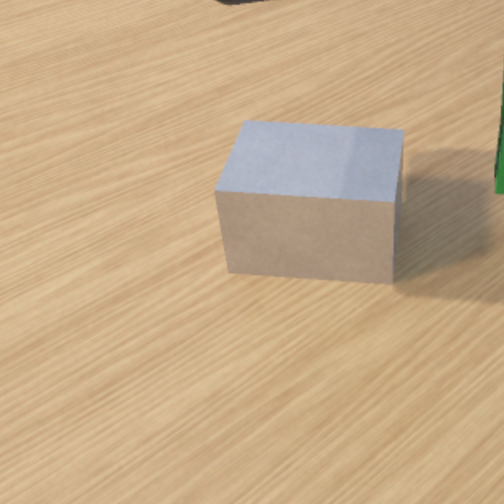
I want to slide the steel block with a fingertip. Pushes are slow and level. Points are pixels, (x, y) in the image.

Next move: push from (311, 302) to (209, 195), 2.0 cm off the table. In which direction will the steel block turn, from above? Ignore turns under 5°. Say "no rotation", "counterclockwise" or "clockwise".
clockwise
